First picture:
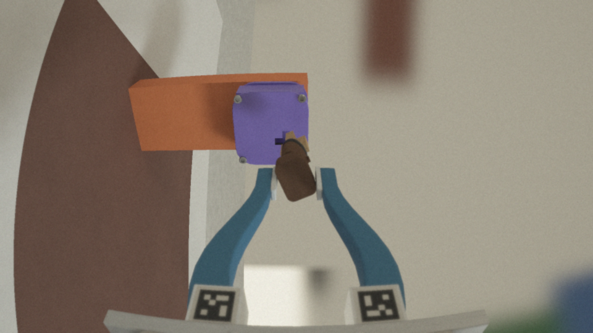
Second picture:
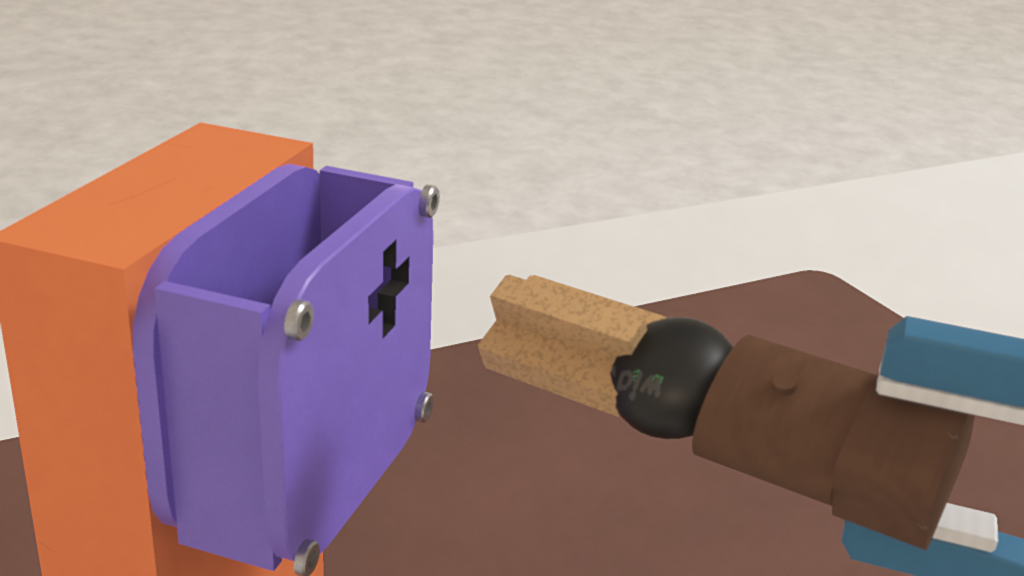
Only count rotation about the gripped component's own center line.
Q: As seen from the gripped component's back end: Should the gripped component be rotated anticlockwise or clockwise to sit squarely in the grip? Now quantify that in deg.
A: clockwise, 23.1°
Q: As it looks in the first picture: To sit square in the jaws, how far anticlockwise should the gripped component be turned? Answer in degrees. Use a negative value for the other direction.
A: -23.1
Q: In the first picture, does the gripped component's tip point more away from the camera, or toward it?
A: away
